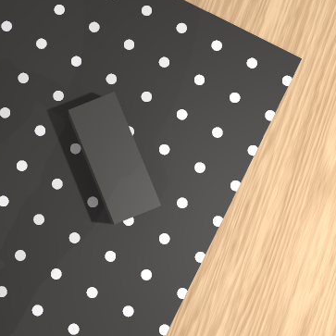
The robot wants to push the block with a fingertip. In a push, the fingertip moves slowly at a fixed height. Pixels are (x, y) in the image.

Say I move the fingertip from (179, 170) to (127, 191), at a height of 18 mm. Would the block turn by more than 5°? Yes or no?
Yes

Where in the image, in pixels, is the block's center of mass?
(113, 159)

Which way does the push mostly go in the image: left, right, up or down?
left
